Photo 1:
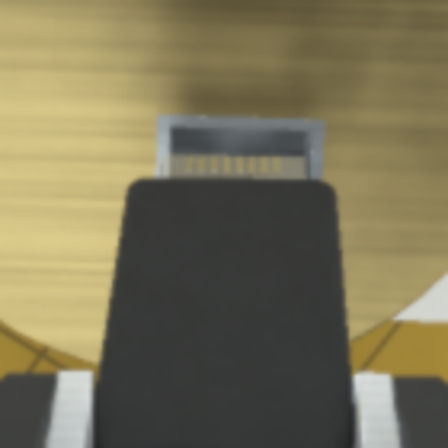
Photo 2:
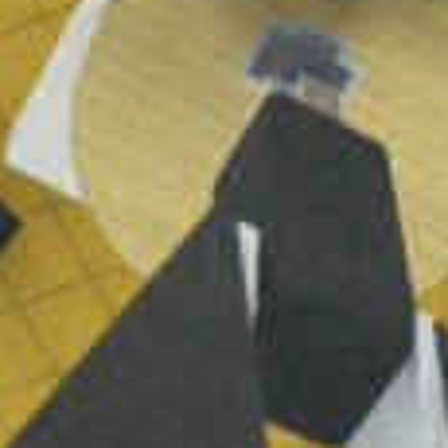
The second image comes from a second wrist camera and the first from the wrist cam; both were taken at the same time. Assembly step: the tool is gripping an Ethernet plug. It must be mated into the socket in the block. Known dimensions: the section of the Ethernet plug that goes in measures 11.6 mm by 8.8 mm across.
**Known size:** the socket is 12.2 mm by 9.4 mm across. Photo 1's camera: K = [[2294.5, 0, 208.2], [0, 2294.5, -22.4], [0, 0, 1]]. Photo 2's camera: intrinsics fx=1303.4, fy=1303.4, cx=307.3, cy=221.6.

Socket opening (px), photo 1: (239,168)
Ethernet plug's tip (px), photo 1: (233,193)
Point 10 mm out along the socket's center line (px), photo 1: (239,210)
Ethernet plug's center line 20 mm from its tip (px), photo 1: (229,294)
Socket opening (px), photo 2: (301,72)
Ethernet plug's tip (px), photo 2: (298,116)
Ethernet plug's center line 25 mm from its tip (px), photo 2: (301,207)
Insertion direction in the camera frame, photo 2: [-0.01, -0.47, 0.88]
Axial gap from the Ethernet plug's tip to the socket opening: 11 mm
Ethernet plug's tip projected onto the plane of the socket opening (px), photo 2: (297,85)
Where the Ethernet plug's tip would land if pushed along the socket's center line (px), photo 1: (233,149)
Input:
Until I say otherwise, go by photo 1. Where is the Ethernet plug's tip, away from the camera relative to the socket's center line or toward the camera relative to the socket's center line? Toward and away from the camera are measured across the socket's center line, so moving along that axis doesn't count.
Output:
Toward
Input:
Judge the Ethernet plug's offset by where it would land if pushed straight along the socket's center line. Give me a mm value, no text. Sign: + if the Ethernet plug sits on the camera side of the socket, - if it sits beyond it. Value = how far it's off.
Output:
2
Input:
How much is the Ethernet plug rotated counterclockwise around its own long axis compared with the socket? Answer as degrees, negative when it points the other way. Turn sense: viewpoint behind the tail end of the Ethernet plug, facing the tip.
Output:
1.2
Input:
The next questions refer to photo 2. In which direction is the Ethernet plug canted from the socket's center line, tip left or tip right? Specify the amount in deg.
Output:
0.8° left
